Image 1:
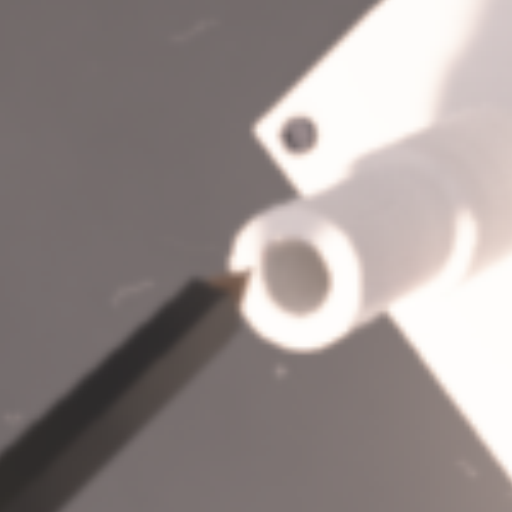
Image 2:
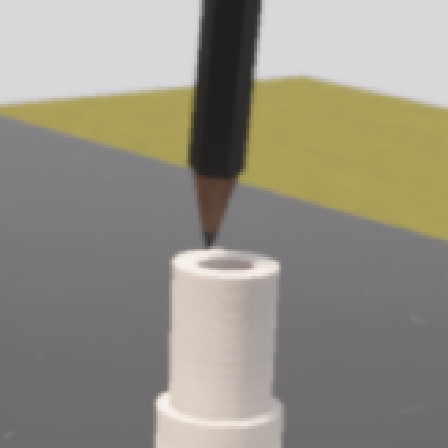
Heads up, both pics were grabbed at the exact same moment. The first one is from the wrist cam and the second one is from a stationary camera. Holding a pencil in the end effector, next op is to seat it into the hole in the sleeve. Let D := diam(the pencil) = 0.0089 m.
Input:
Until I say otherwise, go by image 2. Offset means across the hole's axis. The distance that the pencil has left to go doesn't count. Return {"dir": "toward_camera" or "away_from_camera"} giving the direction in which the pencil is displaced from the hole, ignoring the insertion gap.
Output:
{"dir": "away_from_camera"}
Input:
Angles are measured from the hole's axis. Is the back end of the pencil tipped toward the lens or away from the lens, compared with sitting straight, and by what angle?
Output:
Toward the lens, 11.3°
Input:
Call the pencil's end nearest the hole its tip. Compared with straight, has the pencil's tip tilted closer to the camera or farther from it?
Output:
Farther from the camera.
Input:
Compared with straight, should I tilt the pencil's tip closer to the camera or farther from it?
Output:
Closer to the camera.
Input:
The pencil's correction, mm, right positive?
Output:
2.9 mm
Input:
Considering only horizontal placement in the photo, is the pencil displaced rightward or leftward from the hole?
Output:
It's displaced leftward.
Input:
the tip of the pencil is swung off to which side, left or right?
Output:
left
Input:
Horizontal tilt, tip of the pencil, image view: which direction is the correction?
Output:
Right
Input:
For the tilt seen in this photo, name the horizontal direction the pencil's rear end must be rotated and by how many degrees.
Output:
Left, 3.3°
